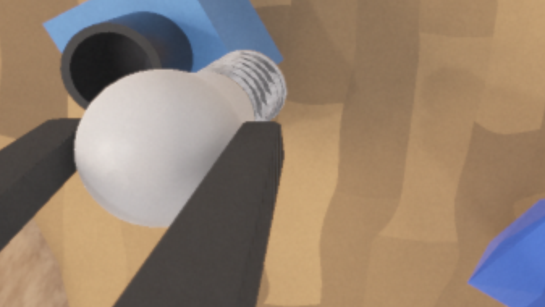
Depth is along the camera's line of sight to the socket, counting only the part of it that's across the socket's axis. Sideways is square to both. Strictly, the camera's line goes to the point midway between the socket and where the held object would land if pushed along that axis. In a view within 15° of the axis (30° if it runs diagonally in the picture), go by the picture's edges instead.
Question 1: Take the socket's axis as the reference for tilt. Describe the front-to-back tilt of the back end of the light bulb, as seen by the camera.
Leaning away from the camera
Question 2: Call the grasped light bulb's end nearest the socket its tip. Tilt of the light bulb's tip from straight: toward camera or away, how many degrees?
Toward, 13.0°
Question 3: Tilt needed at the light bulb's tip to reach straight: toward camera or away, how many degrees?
Away, 13.0°
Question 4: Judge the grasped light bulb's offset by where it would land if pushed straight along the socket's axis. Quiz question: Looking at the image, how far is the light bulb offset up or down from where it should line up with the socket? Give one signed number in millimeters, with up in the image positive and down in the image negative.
-14.5 mm
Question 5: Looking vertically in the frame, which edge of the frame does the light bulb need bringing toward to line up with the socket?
The top edge
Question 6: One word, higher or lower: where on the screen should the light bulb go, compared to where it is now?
higher
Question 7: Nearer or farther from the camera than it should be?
nearer
